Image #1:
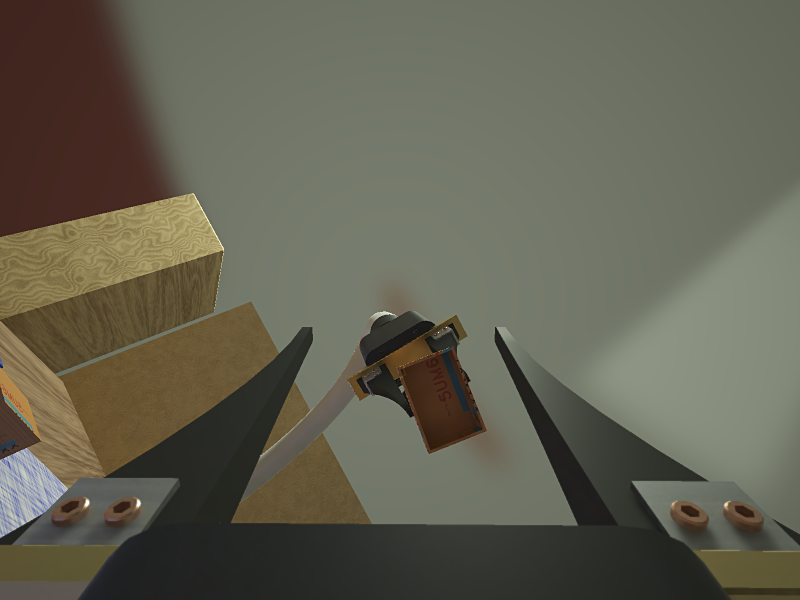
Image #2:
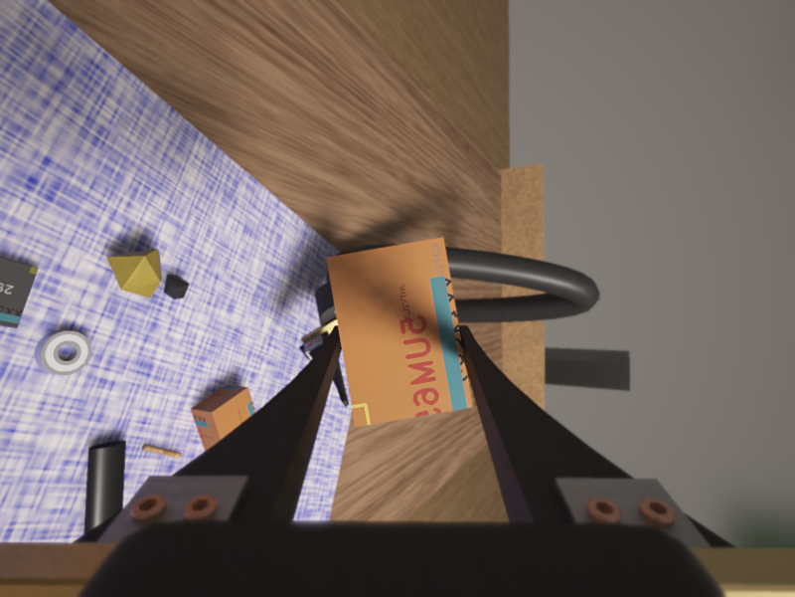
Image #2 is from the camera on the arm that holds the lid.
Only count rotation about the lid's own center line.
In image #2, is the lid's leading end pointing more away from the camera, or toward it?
away

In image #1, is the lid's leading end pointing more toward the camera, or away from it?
toward

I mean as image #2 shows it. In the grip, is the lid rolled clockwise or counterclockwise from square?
counterclockwise
